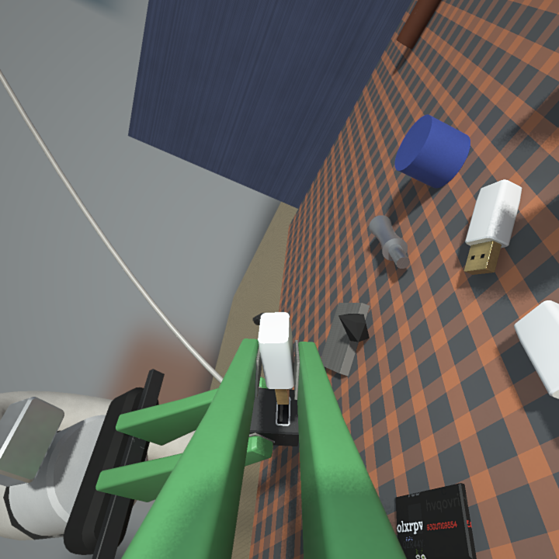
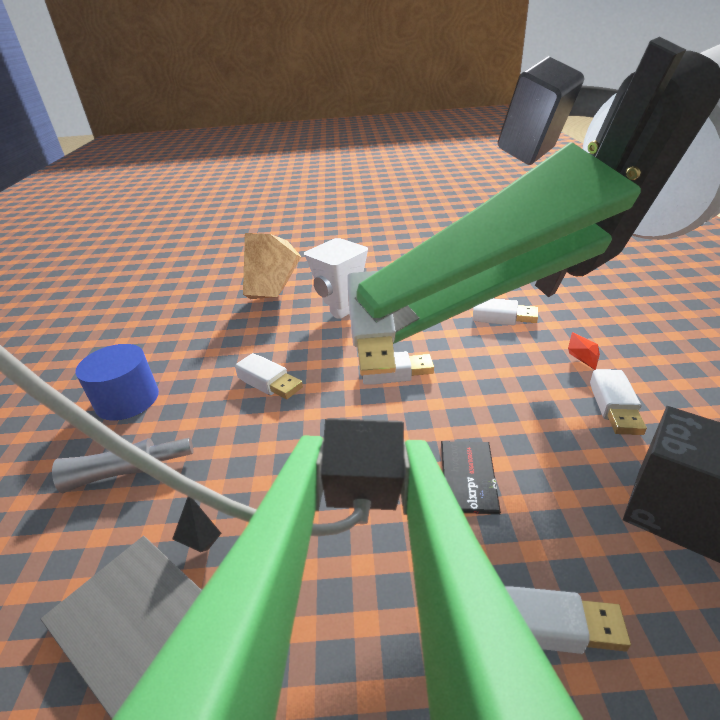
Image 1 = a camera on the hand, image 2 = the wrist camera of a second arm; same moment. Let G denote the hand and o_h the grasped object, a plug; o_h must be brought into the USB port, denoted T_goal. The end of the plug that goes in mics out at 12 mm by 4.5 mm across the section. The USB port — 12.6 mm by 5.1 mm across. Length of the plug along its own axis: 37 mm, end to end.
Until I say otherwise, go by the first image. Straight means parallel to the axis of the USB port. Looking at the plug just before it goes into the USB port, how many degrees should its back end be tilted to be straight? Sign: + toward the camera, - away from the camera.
+8°
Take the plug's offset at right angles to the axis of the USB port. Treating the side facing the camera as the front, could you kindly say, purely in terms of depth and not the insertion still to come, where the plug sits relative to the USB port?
In front of it
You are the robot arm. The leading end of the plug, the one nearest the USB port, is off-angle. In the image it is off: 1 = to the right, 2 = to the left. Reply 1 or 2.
1
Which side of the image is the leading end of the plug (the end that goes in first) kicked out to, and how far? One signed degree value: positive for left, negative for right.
-8°
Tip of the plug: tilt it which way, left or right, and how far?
8° to the left
